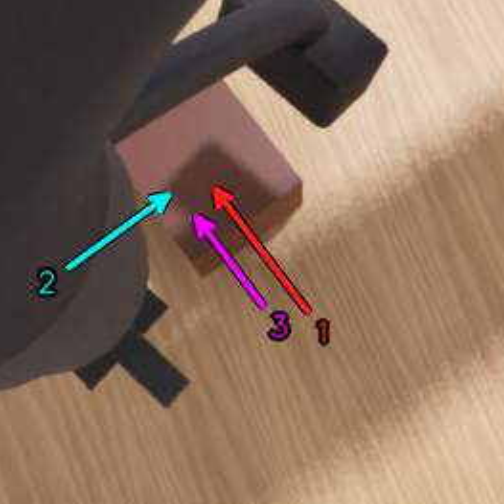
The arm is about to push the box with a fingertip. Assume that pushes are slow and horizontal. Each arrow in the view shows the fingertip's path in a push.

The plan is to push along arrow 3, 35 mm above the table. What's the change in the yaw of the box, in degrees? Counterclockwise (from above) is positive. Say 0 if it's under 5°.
-10
